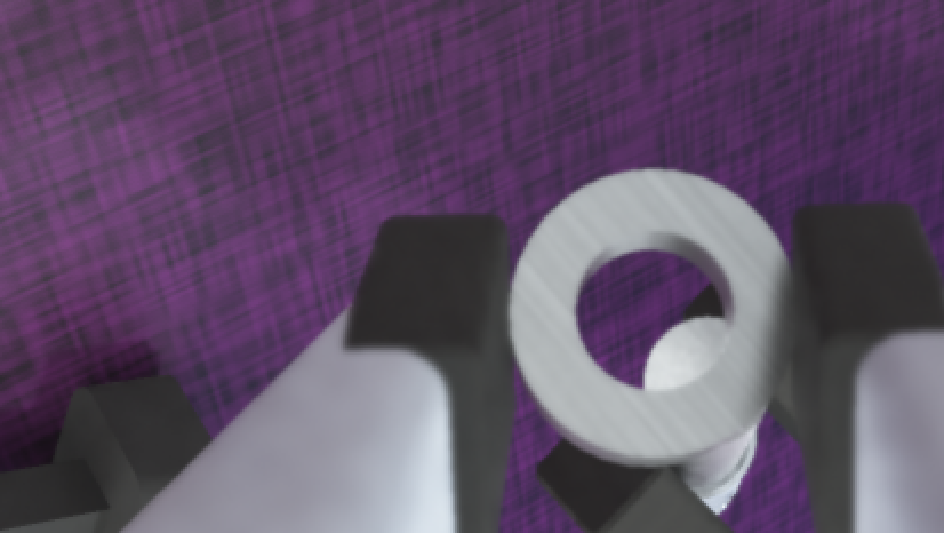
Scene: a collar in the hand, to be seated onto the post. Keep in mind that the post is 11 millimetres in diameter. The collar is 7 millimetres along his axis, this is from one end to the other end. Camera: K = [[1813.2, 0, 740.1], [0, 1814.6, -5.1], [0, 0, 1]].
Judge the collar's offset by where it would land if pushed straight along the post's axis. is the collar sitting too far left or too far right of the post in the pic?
too far left
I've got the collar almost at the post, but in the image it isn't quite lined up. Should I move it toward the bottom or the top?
bottom
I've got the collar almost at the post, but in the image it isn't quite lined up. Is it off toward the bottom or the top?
top
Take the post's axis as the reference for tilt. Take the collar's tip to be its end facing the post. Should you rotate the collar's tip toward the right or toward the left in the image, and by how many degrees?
Toward the right, 3.1°
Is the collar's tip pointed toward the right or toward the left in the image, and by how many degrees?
Toward the left, 3.1°
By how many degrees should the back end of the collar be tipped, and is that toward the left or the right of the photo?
3.1°, toward the left.
